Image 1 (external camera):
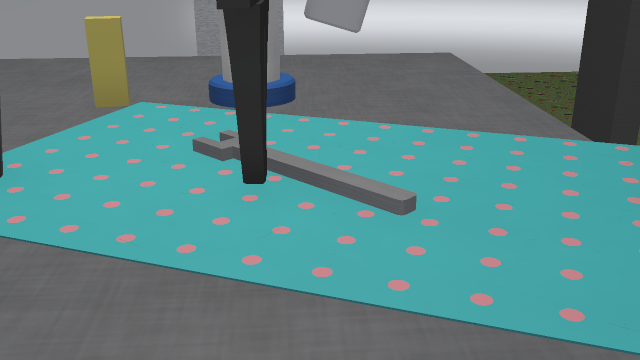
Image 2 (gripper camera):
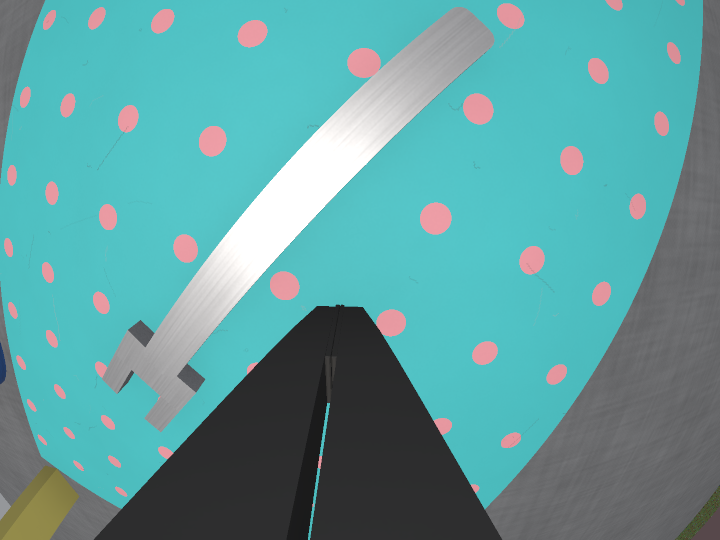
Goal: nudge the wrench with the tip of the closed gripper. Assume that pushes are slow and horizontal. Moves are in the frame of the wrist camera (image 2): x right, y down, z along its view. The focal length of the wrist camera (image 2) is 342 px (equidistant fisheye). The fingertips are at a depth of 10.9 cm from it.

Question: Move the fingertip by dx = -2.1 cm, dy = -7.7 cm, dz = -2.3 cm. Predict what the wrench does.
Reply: It slides, and turns counterclockwise by about 25° (seen from above).

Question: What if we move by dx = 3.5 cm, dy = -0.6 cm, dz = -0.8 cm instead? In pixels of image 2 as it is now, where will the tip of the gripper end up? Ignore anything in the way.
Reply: (453, 306)

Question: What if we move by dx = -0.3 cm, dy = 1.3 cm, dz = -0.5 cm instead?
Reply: (329, 366)
